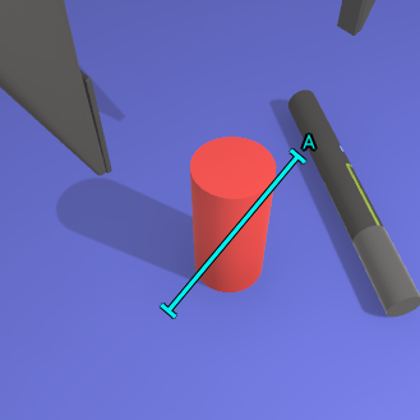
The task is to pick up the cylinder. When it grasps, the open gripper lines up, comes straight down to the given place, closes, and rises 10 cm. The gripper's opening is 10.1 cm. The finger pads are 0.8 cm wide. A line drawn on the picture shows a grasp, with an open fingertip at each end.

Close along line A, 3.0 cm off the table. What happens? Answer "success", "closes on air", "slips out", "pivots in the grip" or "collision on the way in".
success
